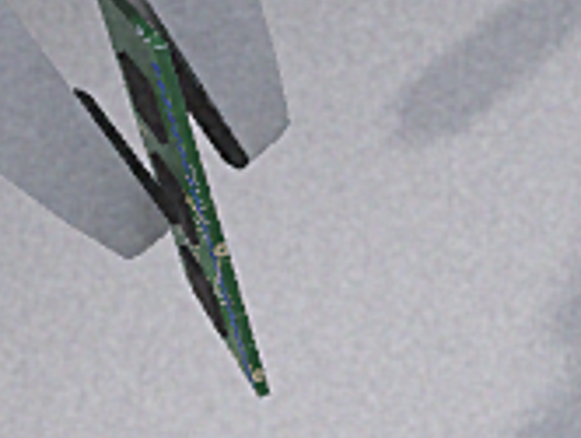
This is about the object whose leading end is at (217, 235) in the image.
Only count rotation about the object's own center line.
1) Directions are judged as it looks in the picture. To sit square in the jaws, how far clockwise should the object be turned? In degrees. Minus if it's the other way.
-18
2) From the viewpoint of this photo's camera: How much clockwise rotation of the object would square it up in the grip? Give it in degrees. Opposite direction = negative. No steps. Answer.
-18
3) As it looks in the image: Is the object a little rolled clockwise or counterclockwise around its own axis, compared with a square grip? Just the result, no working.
clockwise
